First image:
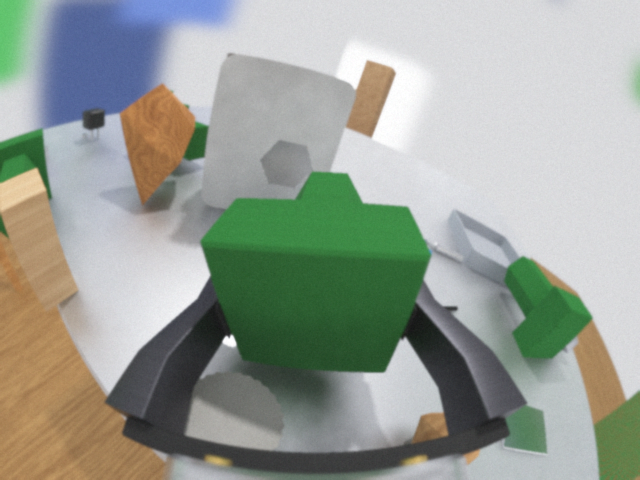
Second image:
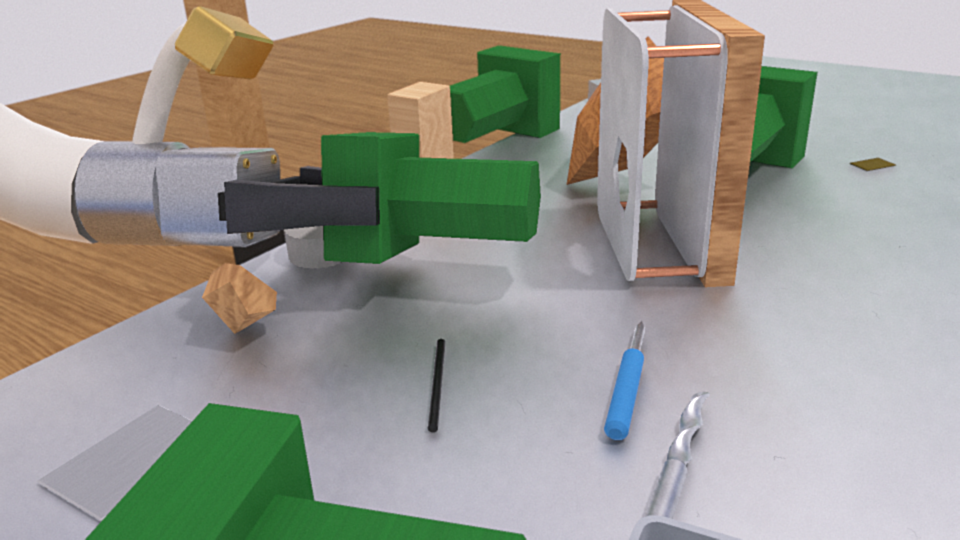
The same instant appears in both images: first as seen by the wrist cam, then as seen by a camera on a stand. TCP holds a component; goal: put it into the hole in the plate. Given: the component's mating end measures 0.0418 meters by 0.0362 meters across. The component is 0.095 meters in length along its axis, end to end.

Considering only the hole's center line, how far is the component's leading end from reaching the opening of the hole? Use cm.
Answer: 4.59 cm
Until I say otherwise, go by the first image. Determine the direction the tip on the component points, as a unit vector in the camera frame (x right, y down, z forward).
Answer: [0.09, -0.54, 0.83]
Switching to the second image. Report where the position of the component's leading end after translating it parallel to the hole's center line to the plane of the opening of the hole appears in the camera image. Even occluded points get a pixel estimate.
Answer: [630, 196]
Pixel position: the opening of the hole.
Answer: [620, 177]
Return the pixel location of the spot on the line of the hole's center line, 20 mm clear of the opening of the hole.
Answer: [581, 179]
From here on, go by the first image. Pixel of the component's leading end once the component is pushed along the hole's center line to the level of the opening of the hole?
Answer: [316, 172]
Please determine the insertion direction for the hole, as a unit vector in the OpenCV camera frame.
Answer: [-0.18, -0.59, 0.79]
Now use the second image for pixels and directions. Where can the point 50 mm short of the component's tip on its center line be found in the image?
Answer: [433, 196]
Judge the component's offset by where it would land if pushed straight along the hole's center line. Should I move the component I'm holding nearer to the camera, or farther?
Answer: I should move it farther.
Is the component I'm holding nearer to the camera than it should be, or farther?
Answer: It's nearer than it should be.
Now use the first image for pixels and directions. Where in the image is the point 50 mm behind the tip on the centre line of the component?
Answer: [322, 245]
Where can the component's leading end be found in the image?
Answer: [328, 199]
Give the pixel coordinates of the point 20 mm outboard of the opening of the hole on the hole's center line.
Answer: [288, 175]
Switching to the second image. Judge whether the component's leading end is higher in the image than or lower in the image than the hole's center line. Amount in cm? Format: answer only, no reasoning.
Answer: lower, 0.95 cm
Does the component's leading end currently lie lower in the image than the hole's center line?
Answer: yes
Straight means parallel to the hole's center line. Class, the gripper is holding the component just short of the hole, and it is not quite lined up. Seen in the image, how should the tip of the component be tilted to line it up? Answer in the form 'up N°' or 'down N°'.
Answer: up 5.1°
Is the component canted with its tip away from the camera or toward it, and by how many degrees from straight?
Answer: Tip toward the camera, 14.9°
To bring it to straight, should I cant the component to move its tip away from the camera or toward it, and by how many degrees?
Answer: Tip away from the camera, 14.9°
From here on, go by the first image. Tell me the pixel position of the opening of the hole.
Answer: [286, 165]
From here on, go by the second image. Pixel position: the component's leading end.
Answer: [534, 200]
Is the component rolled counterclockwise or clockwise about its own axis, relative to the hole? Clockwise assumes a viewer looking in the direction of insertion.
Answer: counterclockwise
